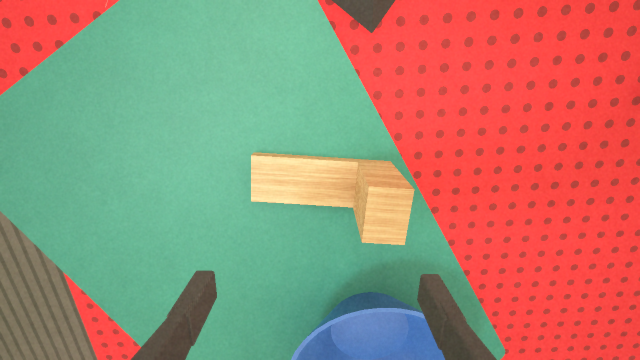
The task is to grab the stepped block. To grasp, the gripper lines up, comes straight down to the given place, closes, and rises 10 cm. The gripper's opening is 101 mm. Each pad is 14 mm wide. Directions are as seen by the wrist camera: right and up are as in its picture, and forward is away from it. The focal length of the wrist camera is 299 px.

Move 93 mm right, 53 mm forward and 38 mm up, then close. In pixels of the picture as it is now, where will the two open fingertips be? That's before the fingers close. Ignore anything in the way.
(381, 201) and (530, 203)

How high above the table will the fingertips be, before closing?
39 mm

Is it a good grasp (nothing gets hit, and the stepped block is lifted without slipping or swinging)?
No

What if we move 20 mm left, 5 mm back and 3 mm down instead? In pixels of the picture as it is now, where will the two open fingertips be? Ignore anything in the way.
(171, 293) and (381, 296)

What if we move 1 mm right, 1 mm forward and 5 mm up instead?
(218, 273) and (419, 276)

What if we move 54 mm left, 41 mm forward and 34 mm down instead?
(154, 315) and (312, 317)

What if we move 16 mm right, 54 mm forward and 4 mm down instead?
(267, 262) and (416, 264)
